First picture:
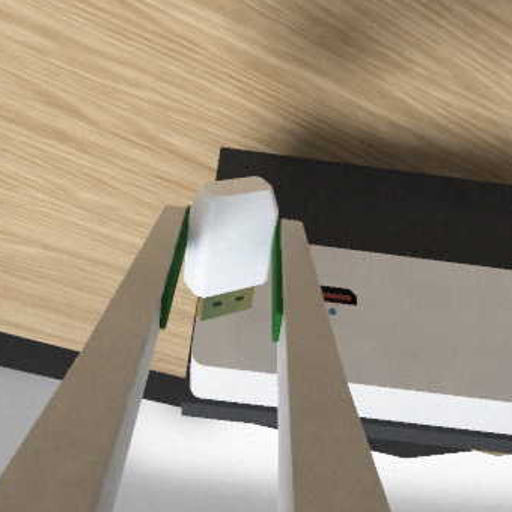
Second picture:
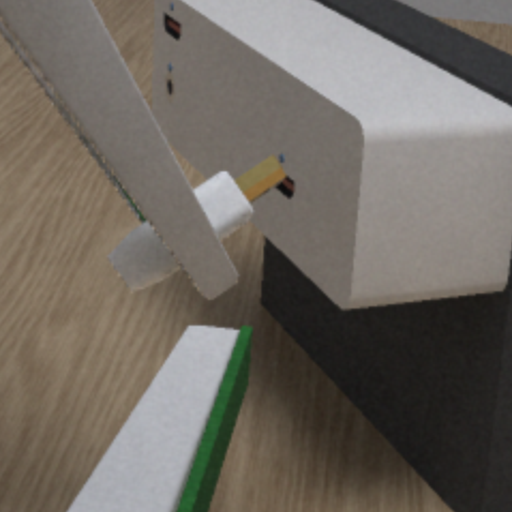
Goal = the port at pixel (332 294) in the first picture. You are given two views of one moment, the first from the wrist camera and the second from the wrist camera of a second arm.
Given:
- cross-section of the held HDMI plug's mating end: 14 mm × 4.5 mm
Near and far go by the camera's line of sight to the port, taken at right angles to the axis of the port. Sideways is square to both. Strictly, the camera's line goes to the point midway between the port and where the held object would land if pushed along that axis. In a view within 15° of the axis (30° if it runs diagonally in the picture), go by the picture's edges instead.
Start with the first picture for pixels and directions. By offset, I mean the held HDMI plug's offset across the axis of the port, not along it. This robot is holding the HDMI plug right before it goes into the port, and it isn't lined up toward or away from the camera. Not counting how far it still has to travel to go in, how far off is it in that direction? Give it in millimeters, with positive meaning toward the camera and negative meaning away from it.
+21.3 mm
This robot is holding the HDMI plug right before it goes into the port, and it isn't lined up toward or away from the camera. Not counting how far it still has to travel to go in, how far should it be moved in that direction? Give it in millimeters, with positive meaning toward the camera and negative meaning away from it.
-21.3 mm
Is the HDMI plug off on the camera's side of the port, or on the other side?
the camera's side
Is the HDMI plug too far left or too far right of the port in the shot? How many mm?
Left, 25.7 mm
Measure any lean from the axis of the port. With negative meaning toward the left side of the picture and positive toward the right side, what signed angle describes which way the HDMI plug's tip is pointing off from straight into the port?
+8.5°
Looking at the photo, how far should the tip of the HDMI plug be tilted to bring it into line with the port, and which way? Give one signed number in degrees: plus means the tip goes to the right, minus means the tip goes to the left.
-8.5°
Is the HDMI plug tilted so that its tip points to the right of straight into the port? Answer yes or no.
yes
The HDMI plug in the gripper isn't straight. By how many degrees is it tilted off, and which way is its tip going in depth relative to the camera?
30.8°, tip toward the camera
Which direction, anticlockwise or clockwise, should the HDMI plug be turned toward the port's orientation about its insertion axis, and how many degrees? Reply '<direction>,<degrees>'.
clockwise,31.4
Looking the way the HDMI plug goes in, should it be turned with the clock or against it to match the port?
With it
